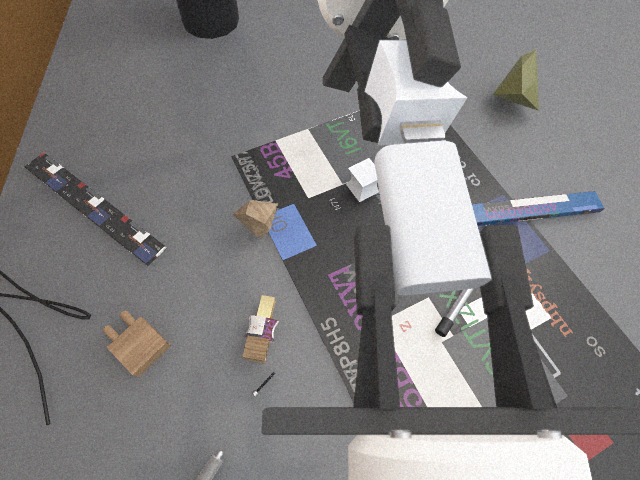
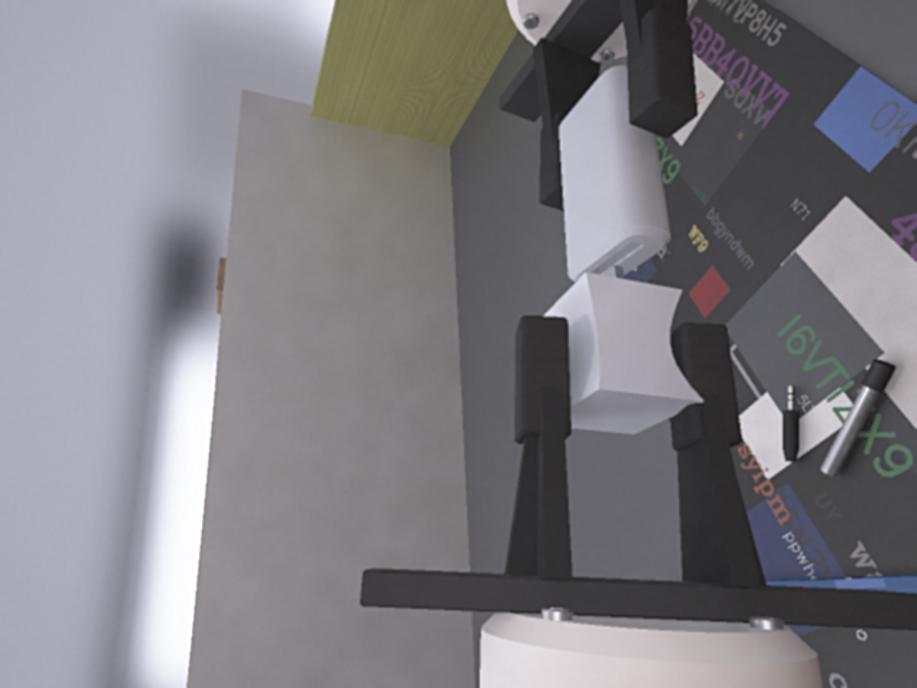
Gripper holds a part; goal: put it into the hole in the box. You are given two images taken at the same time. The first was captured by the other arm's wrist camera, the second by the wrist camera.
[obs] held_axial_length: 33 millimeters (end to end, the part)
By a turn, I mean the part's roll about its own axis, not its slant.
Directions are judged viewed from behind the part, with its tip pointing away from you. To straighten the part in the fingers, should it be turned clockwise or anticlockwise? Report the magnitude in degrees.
16° anticlockwise
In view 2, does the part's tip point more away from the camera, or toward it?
away
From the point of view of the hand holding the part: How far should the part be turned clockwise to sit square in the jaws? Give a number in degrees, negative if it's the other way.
-16
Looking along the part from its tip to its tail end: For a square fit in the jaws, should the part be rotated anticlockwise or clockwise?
clockwise
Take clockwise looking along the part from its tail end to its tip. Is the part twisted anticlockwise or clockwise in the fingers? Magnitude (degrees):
16° clockwise
